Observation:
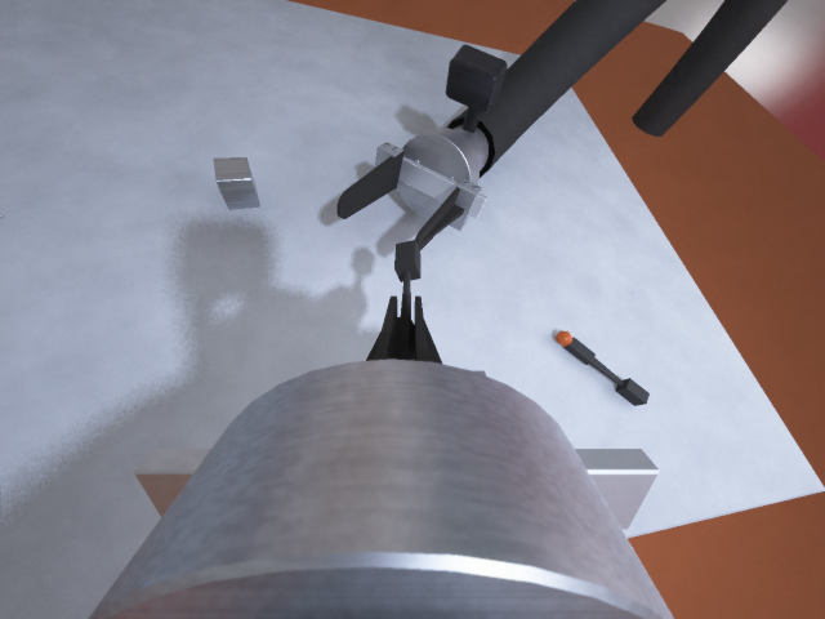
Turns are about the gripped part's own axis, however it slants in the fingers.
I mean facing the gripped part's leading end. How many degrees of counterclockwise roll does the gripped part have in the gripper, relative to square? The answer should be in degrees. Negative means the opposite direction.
-16
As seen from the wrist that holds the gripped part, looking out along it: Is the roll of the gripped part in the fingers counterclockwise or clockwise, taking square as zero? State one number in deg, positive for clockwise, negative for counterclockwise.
-16
